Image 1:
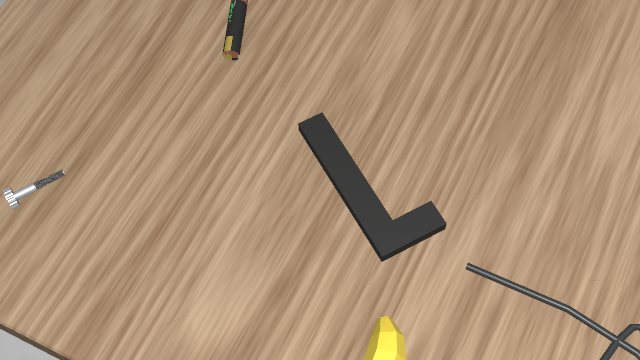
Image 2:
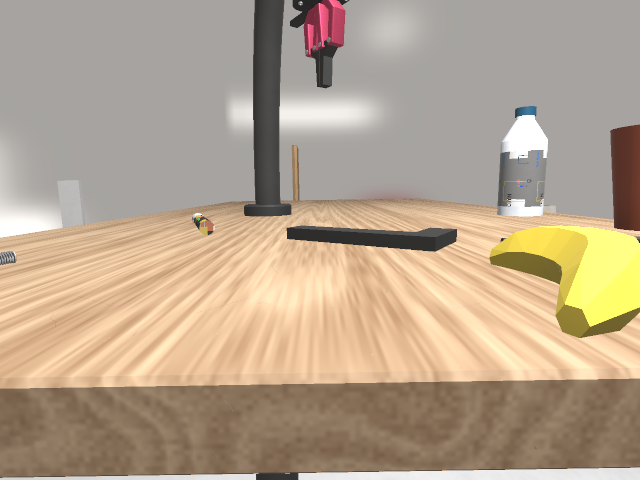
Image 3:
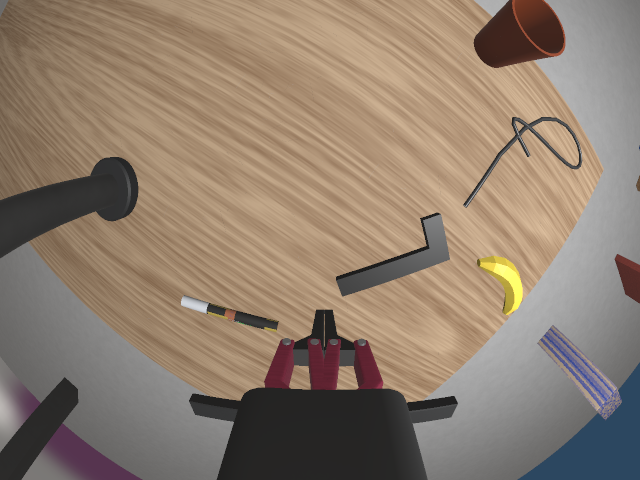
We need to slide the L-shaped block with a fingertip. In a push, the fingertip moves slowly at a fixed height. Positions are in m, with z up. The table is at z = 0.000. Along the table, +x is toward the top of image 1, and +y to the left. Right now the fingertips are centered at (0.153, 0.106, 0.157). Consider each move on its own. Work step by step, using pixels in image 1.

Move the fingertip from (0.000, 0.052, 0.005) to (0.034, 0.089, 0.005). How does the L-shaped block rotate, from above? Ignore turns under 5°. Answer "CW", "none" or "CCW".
Center of mass: (364, 192)
Path: (436, 251) to (389, 214)
Looking along the push, its line passes 0.001 m left of the center of mass.
That leaves almost no lever to turn it.
Answer: none

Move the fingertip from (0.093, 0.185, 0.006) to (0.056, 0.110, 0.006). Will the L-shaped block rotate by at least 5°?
Center of mass: (364, 192)
Path: (276, 154) to (364, 191)
Looking along the push, its line passes 0.001 m left of the center of mass.
The fingertip meets that side 55° from head-on, so it slides along it, and the force ends up left of the center of mass.
That turns it clockwise.
Answer: Yes

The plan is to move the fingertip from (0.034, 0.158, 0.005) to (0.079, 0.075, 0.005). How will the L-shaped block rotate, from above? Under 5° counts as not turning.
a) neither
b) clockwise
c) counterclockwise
Center of mass: (364, 192)
Path: (307, 215) to (404, 166)
Looking along the push, its line passes 0.005 m left of the center of mass.
Pushing on the left turns it clockwise.
Answer: b

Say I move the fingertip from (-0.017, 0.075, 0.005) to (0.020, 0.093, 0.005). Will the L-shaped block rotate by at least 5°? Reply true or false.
Center of mass: (364, 192)
Path: (409, 270) to (385, 229)
The line of the push goes through the center of mass.
That leaves almost no lever to turn it.
Answer: false

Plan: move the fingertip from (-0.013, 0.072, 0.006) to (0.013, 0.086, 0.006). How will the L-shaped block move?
Center of mass: (364, 192)
Path: (413, 265) to (394, 235)
Looking along the push, its line passes 0.001 m right of the center of mass.
That leaves almost no lever to turn it.
Answer: It slides along with almost no turn.

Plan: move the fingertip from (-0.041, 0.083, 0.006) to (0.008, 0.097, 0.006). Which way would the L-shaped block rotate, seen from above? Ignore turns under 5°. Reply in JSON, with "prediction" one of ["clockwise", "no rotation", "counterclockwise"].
Center of mass: (364, 192)
Path: (401, 297) to (381, 242)
Looking along the push, its line passes 0.001 m left of the center of mass.
That leaves almost no lever to turn it.
Answer: {"prediction": "no rotation"}
